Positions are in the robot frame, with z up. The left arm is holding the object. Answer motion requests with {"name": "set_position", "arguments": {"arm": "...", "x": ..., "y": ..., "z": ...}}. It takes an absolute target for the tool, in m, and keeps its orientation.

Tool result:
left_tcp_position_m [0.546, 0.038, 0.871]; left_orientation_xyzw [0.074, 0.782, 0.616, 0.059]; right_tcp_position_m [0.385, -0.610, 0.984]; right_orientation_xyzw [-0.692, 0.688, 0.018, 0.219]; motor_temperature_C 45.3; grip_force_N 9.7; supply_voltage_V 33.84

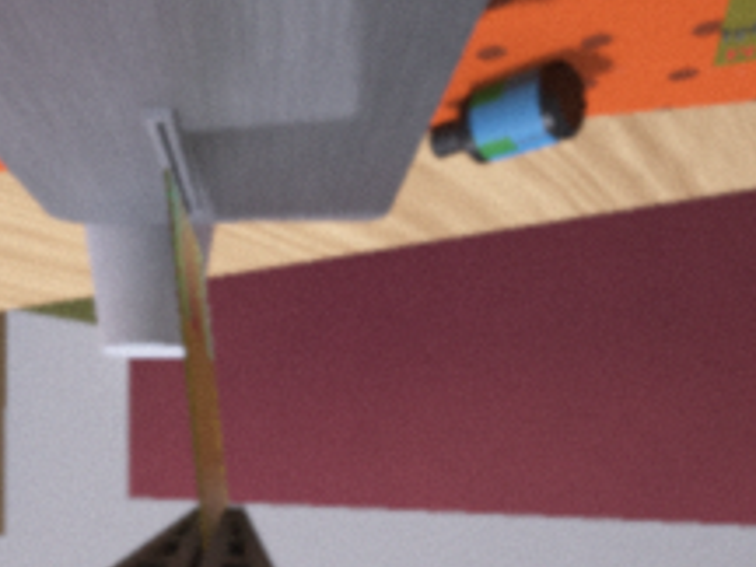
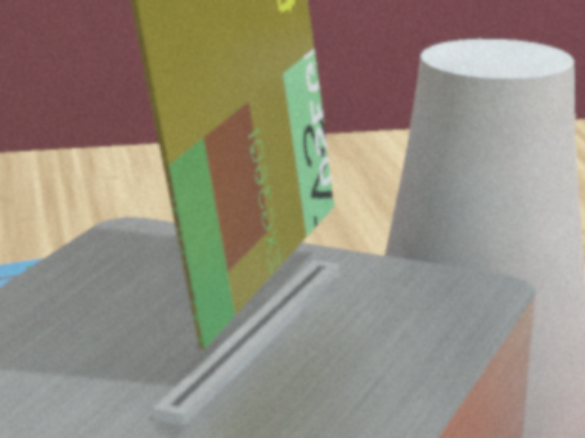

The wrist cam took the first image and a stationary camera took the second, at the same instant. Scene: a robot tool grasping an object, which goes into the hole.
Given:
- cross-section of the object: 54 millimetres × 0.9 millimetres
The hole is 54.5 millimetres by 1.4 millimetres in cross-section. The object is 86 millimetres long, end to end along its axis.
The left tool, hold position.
{"name": "set_position", "arguments": {"arm": "left", "x": 0.546, "y": 0.038, "z": 0.871}}
